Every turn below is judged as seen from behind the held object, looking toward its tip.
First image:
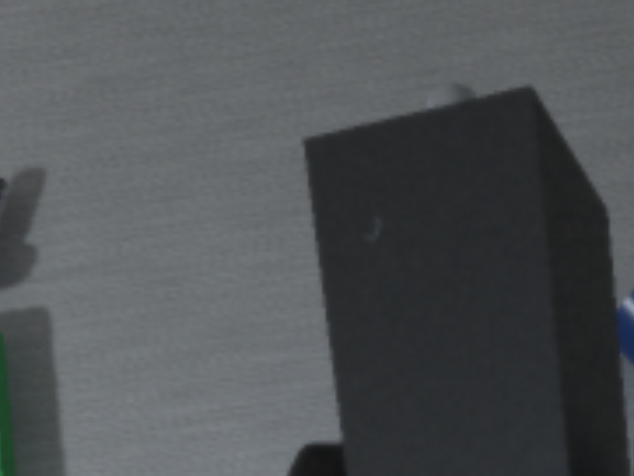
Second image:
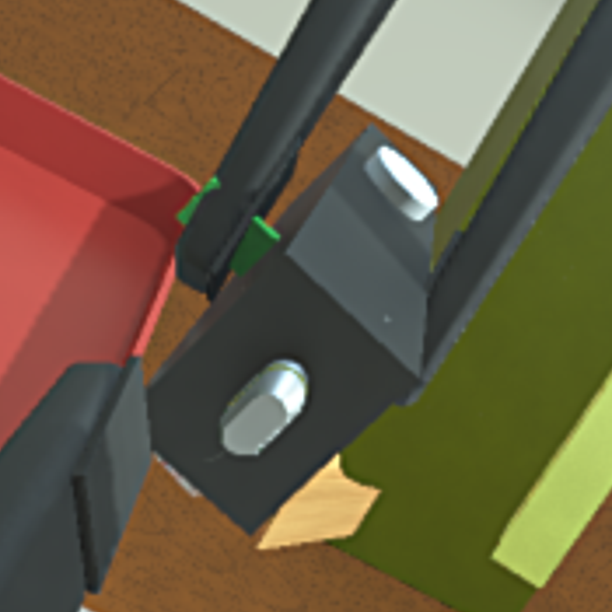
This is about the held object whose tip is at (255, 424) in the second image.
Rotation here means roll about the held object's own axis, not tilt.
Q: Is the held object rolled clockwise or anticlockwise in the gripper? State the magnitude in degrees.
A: 16° anticlockwise
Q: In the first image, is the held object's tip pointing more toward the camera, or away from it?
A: away
